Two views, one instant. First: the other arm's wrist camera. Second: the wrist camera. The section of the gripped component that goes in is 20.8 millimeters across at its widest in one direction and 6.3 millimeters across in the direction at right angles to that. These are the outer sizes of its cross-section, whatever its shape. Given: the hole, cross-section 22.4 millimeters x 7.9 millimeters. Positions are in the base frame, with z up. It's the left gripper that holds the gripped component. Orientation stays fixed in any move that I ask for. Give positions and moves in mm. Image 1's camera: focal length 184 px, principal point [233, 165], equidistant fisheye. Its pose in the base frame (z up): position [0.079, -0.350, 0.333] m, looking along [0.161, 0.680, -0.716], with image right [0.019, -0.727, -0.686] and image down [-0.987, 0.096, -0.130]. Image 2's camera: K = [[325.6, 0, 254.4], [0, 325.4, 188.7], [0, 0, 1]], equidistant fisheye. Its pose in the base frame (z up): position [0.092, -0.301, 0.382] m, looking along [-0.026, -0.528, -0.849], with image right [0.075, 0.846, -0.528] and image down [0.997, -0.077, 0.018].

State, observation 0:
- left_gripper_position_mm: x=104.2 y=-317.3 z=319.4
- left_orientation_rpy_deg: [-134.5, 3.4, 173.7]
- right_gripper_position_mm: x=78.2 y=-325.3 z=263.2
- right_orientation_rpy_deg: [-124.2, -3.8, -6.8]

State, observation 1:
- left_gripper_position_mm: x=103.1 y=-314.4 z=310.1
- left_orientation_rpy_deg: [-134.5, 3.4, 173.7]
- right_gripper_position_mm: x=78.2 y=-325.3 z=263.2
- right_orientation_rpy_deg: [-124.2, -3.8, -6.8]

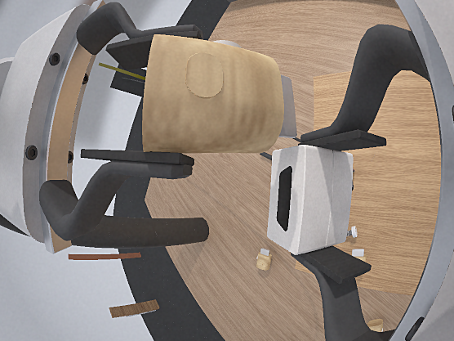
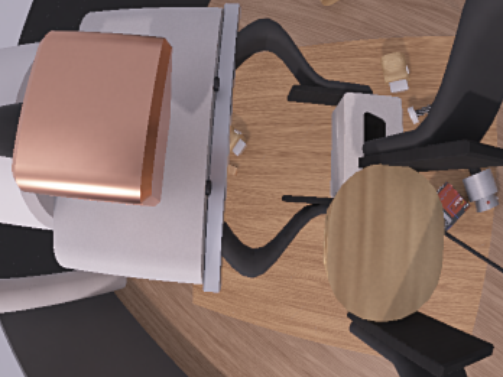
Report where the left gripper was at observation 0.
x=104.2 y=-317.3 z=319.4
